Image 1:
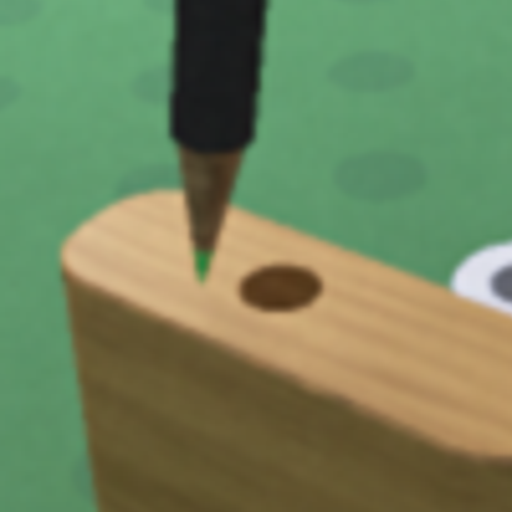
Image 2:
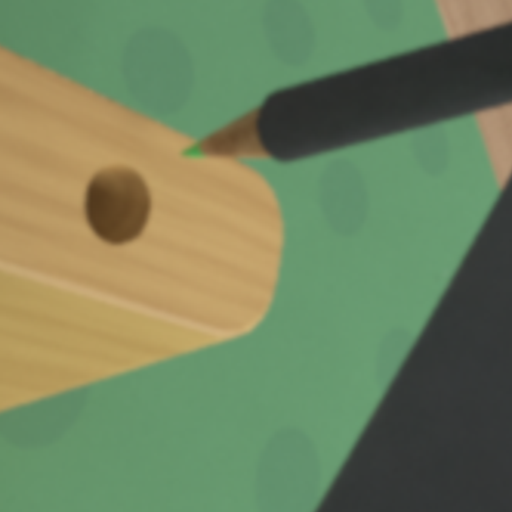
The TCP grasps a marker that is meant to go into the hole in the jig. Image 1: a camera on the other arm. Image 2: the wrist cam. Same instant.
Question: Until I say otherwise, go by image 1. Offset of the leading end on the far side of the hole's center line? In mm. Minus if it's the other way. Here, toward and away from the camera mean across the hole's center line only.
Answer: -2.9
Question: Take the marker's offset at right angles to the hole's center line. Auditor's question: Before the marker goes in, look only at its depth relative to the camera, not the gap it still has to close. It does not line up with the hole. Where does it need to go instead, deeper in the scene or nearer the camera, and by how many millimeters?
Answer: Deeper in the scene, 2.9 mm
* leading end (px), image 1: (201, 281)
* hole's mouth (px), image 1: (280, 288)
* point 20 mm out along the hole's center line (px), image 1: (277, 169)
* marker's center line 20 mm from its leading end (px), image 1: (210, 156)
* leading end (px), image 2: (183, 153)
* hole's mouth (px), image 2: (118, 203)
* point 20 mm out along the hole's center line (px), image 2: (218, 168)
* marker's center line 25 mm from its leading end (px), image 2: (293, 123)
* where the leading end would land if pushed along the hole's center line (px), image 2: (165, 160)
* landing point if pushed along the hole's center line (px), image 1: (202, 304)
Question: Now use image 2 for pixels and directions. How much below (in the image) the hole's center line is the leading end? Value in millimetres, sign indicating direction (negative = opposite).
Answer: -4.1
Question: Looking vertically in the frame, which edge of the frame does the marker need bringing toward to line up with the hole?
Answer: The bottom edge
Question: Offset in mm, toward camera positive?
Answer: -11.4 mm
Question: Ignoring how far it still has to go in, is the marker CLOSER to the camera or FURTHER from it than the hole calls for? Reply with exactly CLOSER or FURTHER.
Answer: FURTHER
